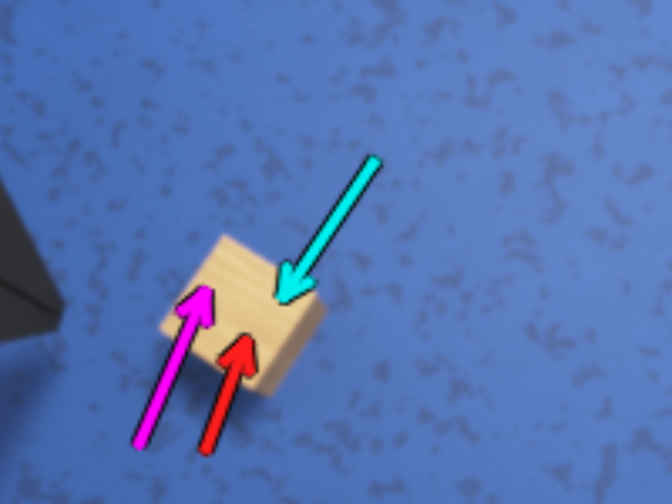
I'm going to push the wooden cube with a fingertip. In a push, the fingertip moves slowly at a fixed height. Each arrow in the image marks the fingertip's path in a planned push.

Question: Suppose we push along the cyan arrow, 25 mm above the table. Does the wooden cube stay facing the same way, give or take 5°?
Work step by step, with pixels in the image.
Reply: The push goes from [374, 161] to [283, 296].
In the image, it goes mostly down.
The center of mass is at [248, 319]. Projected to the push's height, it's at [244, 315].
The push's line passes right of the center of mass.
Pushing down, right of the center of mass, turns it clockwise.
Answer: No
